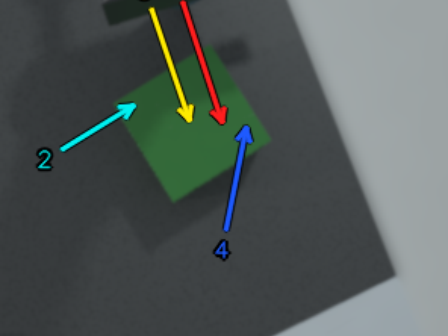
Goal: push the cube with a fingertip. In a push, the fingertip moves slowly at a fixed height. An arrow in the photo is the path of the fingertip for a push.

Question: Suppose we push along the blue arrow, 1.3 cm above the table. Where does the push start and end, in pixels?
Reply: From [226, 229] to [246, 128]

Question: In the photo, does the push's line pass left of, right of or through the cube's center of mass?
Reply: Right of it

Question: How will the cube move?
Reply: It slides, and turns counterclockwise by about 30° (seen from above).
